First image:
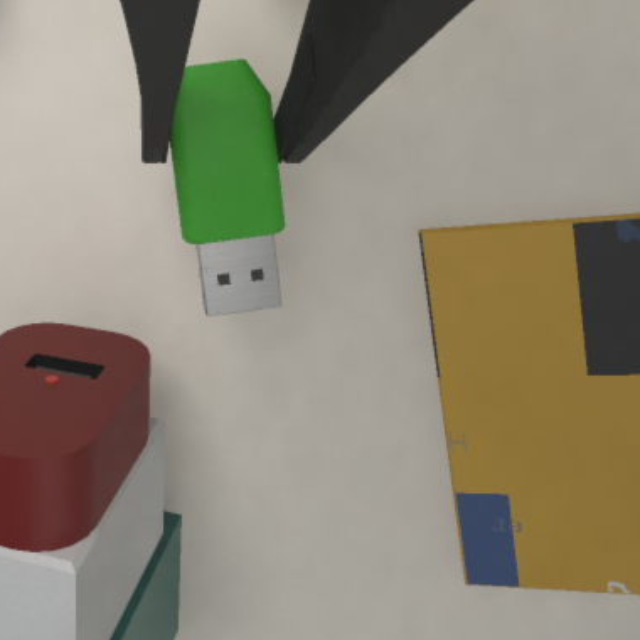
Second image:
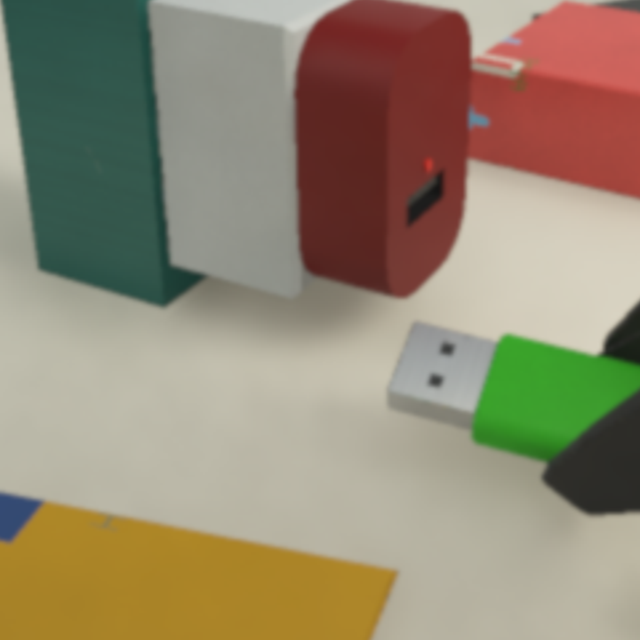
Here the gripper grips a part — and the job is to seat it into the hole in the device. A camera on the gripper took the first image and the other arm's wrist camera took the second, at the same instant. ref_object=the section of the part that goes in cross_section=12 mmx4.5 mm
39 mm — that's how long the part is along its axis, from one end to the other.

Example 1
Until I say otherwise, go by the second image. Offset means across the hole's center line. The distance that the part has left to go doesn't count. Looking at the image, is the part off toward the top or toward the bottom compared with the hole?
It's off toward the bottom of the image.
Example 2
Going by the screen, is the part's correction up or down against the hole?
The correction is up on the screen.
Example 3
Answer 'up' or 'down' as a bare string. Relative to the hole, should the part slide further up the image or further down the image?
up
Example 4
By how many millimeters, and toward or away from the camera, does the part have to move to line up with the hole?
16 mm away from the camera.
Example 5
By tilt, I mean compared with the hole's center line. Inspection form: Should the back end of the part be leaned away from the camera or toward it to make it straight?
The back end should be leaned 12° toward the camera.
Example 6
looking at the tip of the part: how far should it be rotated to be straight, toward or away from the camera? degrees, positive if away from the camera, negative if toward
+12°
